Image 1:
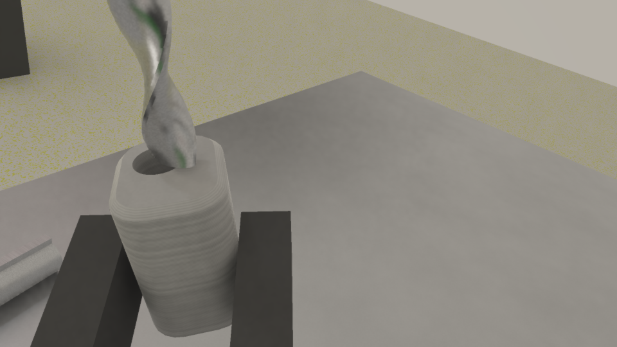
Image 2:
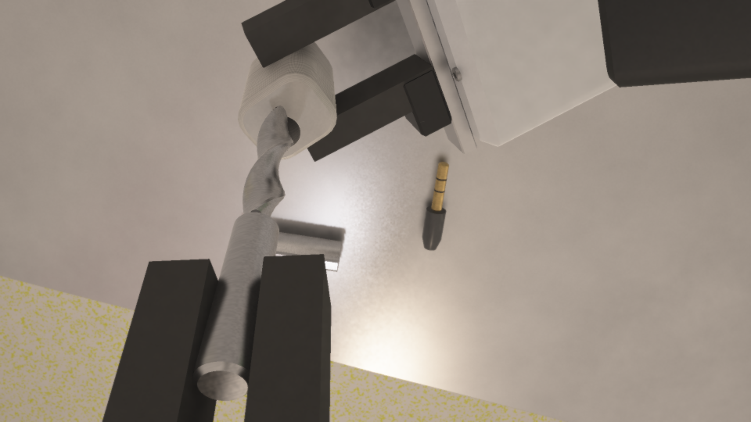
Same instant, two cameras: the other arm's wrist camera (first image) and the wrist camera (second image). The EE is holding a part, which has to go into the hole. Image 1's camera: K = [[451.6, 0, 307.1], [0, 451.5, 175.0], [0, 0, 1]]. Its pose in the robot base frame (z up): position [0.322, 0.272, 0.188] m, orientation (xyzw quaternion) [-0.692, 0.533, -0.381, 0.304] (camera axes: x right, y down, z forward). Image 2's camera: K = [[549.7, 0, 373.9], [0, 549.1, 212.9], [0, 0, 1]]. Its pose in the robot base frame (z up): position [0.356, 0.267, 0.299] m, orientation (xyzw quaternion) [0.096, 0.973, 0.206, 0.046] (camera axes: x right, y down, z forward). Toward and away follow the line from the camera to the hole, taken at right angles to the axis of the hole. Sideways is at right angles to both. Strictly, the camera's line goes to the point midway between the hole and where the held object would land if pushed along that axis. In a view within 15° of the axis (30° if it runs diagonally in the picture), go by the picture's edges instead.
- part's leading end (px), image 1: (175, 160)
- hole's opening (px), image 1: (158, 159)
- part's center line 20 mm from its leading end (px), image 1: (155, 71)
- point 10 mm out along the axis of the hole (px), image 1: (147, 119)
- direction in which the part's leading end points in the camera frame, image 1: [0.04, 0.84, 0.54]
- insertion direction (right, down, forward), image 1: [0.04, 0.81, 0.59]
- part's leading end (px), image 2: (280, 120)
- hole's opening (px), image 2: (282, 132)
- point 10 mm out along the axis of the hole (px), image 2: (281, 147)
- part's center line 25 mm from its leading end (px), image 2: (270, 163)
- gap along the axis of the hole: 0.3 mm
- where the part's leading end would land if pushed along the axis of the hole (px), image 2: (280, 120)
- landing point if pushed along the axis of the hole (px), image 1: (175, 162)
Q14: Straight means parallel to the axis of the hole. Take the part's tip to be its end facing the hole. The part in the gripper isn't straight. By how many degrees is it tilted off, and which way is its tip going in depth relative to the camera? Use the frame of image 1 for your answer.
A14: 3.3°, tip toward the camera
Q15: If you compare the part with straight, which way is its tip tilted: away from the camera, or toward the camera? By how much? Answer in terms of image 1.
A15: Toward the camera, 3.3 degrees
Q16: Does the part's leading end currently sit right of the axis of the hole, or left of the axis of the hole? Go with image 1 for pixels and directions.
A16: right
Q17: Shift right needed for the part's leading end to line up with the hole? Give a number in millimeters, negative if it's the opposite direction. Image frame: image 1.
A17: -3.3
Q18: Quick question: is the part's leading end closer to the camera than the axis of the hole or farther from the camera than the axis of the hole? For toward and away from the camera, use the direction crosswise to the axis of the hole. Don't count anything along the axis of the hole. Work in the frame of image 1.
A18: closer
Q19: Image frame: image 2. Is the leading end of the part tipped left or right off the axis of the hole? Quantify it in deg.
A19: 3.0° right
